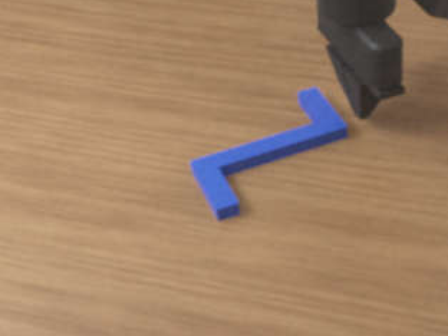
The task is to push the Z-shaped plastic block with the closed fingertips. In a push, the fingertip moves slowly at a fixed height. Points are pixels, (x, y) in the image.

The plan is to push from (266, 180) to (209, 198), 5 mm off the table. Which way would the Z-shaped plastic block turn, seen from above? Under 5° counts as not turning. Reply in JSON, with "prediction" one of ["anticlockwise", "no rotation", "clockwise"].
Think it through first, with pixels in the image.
In the image, it goes mostly left.
The center of mass is at (270, 149).
The push's line passes below the center of mass.
Pushing left, below the center of mass, turns it clockwise.
Answer: {"prediction": "clockwise"}
